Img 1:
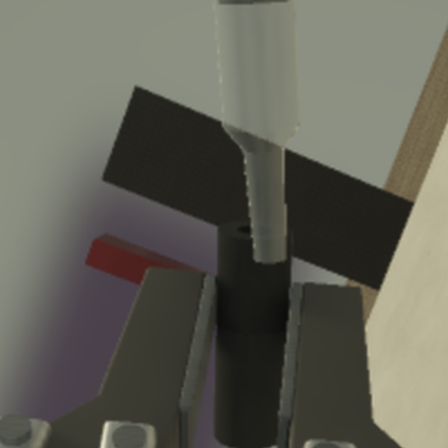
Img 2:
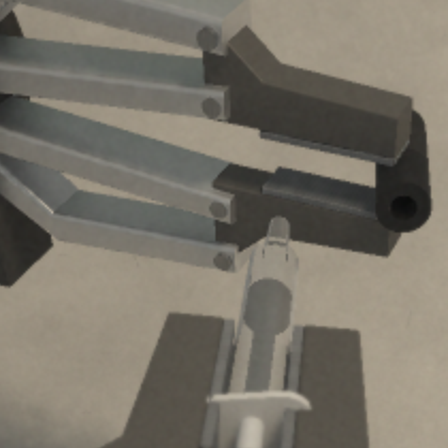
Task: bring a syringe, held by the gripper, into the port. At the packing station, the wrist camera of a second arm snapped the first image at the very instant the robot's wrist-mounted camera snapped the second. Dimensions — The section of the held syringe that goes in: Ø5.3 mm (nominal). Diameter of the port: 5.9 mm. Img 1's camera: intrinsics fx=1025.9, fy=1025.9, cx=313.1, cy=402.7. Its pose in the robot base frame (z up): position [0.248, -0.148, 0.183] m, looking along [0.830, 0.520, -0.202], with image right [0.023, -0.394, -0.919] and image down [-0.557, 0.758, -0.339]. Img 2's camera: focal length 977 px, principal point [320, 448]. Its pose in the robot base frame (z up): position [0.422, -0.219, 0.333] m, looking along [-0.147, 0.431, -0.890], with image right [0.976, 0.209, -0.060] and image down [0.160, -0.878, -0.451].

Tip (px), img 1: [270, 258]
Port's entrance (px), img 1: [255, 230]
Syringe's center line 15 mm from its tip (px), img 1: [263, 147]
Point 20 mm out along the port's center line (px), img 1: [260, 102]
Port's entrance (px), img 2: [403, 208]
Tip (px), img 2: [279, 225]
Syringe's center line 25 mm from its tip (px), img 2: [271, 280]
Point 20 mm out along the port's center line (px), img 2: [405, 258]
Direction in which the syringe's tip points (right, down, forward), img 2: [0.03, -0.61, 0.79]
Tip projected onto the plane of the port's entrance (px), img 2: [280, 218]
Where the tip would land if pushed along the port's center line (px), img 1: [269, 279]

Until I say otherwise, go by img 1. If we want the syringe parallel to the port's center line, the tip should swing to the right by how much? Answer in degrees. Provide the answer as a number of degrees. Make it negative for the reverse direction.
-6

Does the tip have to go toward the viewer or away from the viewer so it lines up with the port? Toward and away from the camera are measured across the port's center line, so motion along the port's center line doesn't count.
Away

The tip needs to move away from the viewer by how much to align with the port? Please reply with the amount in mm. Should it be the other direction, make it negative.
26.8

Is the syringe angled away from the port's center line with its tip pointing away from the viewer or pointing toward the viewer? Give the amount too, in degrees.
1° toward

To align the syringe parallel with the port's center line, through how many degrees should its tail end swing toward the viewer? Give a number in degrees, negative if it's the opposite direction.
1

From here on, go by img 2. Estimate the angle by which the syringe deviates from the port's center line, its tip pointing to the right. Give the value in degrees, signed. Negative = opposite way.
-1
